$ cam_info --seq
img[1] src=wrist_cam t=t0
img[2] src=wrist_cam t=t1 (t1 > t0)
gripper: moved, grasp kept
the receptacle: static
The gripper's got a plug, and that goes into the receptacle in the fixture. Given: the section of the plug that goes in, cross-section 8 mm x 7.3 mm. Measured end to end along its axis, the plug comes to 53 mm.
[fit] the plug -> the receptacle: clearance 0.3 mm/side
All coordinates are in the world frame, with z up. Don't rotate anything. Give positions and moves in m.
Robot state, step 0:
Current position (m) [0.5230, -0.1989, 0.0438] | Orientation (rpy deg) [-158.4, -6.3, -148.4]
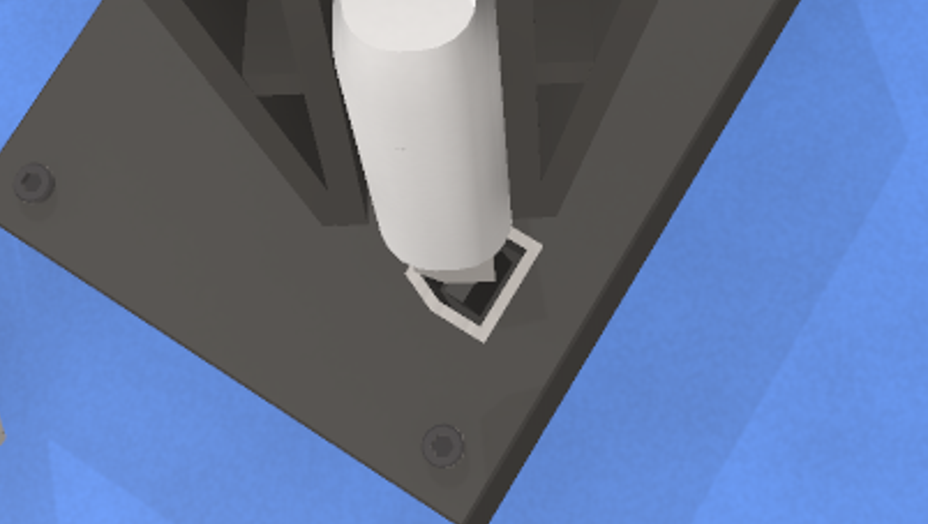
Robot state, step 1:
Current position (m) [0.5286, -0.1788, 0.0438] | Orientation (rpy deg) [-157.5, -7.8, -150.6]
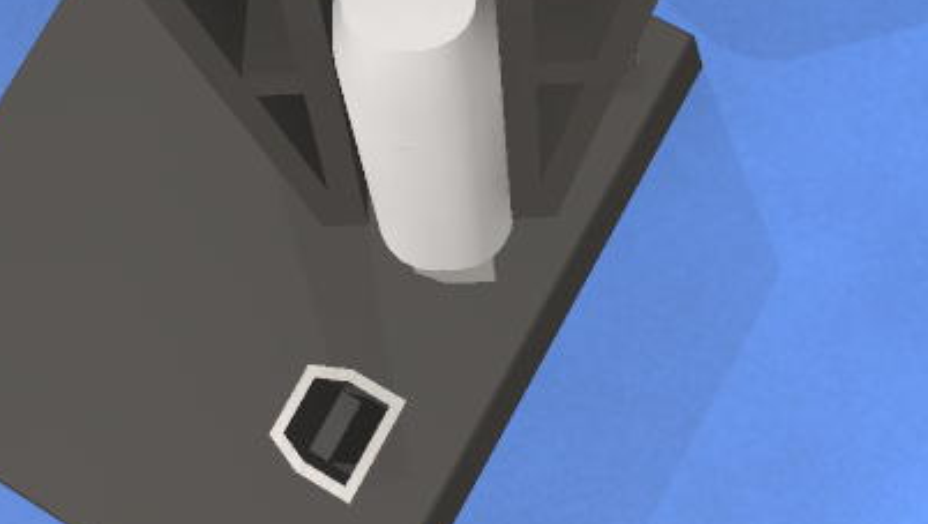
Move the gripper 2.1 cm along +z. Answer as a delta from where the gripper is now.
[0.0000, 0.0000, 0.0210]
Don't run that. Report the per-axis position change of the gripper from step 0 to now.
[0.0056, 0.0201, 0.0000]
